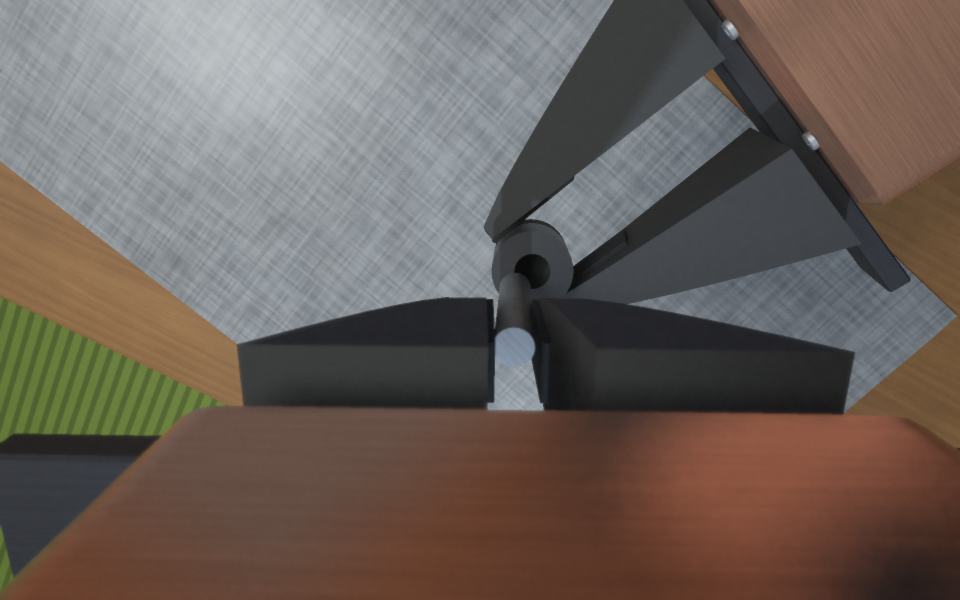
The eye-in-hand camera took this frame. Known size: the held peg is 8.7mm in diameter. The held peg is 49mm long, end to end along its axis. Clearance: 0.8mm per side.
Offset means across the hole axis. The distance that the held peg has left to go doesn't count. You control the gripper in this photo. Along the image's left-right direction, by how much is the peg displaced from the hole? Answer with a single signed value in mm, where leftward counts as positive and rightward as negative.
+4.8 mm
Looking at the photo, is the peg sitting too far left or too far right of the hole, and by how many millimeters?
Too far left, 4.8 mm
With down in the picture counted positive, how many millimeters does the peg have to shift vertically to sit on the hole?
-4.2 mm
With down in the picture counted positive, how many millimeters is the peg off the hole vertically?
4.2 mm
